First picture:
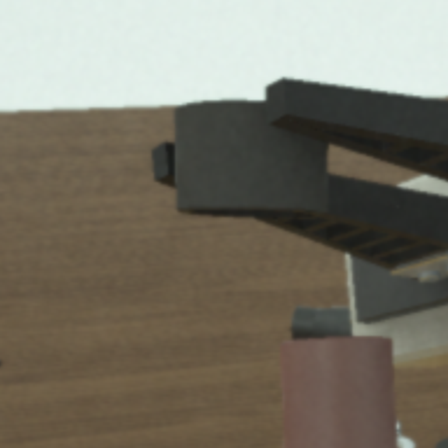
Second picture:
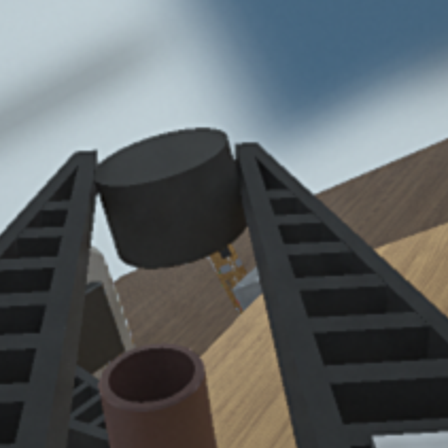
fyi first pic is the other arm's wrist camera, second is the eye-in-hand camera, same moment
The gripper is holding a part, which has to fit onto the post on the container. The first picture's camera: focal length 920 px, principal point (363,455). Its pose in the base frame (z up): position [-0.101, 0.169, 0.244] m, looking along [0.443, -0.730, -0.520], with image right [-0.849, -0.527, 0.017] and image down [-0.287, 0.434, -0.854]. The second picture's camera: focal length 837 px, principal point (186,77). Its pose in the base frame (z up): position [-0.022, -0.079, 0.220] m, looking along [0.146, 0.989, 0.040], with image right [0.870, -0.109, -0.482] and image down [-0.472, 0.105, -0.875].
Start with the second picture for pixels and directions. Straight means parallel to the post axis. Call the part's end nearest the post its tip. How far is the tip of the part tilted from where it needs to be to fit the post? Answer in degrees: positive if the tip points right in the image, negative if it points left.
+7°

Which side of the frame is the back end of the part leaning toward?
Left

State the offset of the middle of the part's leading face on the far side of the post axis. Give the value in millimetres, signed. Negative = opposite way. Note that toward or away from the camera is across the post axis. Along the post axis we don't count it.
7.8

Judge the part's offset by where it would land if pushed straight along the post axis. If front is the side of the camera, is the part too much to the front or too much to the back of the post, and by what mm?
Too much to the back, 7.8 mm.

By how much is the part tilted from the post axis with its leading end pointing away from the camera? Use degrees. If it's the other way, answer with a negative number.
-3
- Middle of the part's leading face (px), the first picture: (252,213)
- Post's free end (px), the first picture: (336,340)
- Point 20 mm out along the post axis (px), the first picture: (329,207)
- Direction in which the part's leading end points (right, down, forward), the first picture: [-0.02, 0.98, 0.19]
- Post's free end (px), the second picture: (151,373)
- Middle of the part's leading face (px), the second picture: (183,234)
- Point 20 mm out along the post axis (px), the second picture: (133,263)
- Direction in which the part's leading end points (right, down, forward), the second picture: [0.26, 0.94, 0.23]
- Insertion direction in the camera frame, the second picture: [0.13, 0.95, 0.27]
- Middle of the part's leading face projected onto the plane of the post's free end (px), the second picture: (198,337)
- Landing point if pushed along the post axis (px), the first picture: (259,343)
